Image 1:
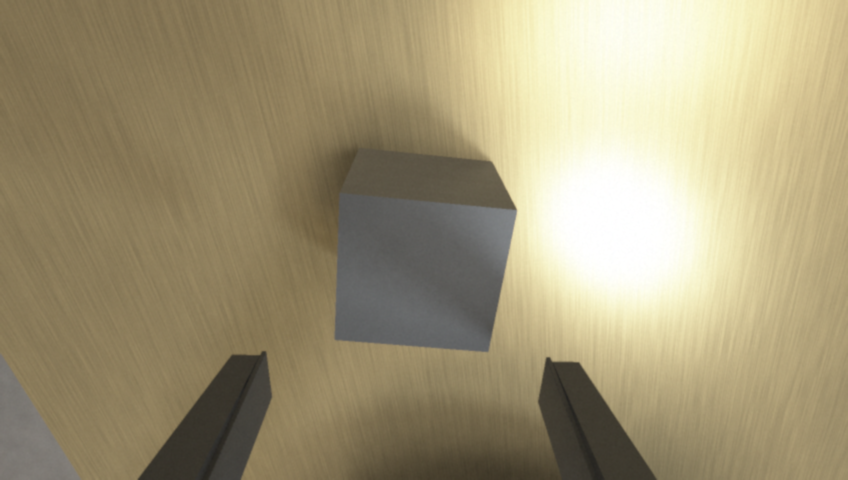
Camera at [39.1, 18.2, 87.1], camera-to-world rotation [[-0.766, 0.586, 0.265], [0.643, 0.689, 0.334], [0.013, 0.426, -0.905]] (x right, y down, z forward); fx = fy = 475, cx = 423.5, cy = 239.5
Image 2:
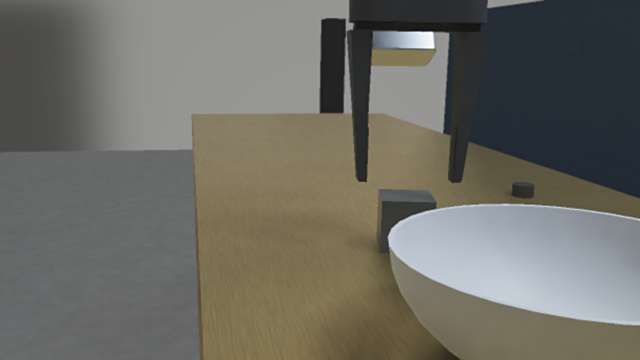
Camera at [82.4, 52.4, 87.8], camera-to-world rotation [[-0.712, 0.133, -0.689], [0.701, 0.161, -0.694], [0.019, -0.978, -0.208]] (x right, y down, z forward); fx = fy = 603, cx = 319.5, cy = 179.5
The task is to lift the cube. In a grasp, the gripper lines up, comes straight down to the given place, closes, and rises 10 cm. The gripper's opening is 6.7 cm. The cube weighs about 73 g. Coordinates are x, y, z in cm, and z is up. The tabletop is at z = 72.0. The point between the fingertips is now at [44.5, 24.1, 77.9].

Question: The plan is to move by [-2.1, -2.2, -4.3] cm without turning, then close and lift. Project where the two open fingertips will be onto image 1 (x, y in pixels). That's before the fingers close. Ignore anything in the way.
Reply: [304, 196] and [526, 202]

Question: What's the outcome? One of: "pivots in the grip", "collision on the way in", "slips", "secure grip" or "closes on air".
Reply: secure grip
